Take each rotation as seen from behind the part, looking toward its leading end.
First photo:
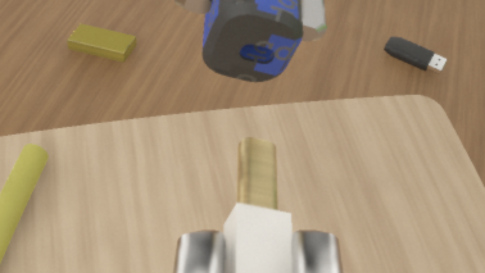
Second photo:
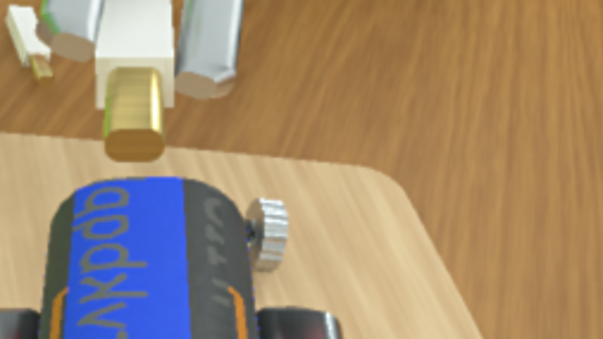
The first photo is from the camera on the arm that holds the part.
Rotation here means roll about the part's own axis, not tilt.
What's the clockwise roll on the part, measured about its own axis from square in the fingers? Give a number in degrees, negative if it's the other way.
20
